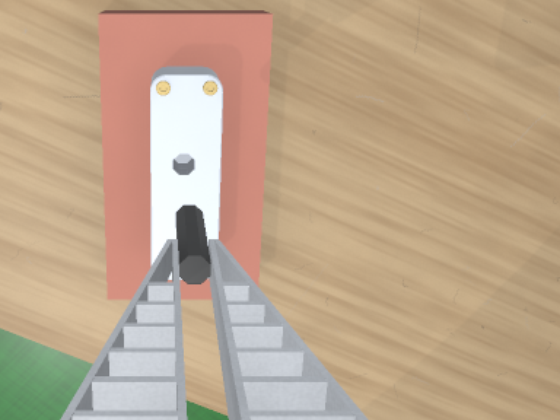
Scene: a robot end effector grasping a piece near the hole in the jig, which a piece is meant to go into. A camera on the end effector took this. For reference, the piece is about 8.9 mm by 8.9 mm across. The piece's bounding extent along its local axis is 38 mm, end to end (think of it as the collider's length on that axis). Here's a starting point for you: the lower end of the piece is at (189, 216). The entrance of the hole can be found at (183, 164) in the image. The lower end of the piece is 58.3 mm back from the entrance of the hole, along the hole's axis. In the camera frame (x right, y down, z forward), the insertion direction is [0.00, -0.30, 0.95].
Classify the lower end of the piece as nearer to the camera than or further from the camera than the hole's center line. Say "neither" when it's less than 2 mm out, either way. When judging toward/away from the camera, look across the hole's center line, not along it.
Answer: neither
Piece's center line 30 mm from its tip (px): (193, 256)
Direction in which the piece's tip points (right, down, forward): [0.00, -0.30, 0.95]
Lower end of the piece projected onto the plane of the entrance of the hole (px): (183, 164)
